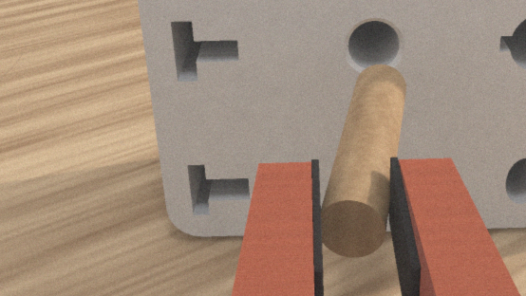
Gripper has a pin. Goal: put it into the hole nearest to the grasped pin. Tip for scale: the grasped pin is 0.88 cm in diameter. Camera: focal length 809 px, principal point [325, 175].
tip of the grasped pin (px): [380, 88]
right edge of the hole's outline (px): [399, 41]

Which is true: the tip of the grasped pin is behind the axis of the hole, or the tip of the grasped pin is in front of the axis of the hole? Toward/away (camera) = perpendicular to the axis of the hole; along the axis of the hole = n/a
behind

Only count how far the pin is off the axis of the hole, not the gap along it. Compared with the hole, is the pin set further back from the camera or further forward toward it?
Further back
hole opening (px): [374, 47]
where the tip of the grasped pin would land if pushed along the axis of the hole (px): [375, 63]

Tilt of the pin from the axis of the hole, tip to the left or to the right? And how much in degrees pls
10° right

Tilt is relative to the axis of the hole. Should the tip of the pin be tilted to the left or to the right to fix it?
The tip should be tilted to the left.
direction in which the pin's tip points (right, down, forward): [0.15, -0.51, 0.85]
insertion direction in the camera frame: [-0.03, -0.51, 0.86]
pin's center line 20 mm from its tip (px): [369, 142]
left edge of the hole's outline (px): [348, 52]
